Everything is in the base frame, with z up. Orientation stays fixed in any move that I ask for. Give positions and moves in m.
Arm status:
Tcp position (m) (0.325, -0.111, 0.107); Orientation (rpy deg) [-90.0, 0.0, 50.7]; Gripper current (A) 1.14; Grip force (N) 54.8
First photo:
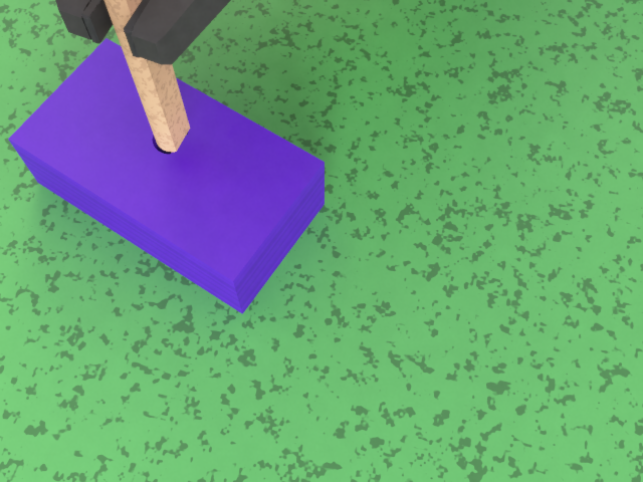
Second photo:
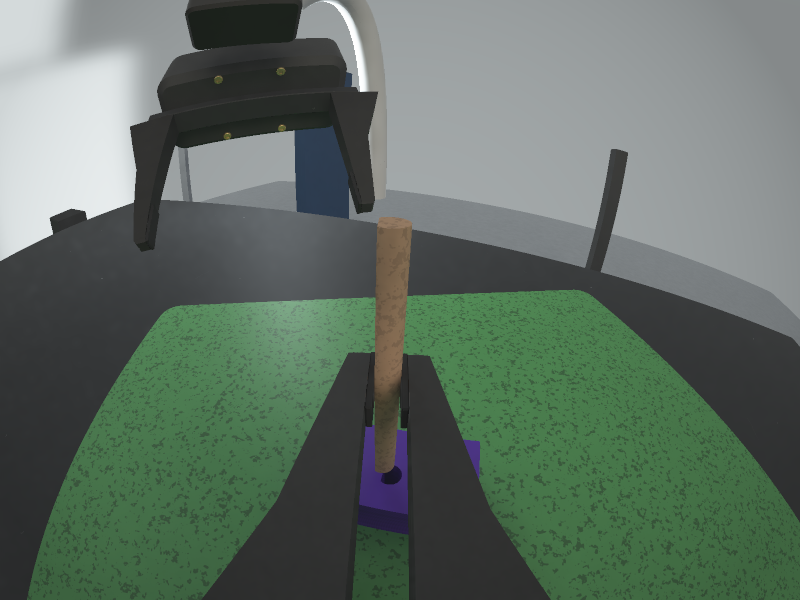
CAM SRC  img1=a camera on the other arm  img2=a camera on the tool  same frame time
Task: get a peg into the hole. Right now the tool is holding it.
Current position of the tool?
(0.325, -0.111, 0.107)
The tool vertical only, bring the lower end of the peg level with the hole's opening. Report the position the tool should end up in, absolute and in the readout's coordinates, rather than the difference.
(0.325, -0.111, 0.102)
